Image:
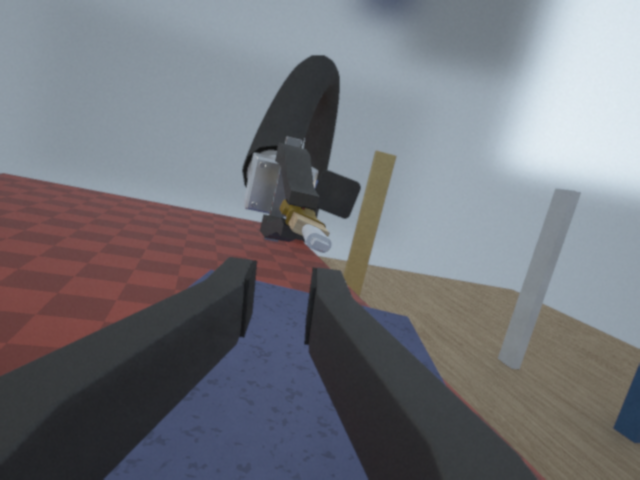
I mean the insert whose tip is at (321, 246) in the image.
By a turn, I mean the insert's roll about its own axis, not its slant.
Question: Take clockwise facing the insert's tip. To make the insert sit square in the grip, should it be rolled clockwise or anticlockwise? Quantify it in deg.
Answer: 12° anticlockwise

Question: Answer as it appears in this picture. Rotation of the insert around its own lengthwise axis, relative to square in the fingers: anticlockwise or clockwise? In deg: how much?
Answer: 12° clockwise
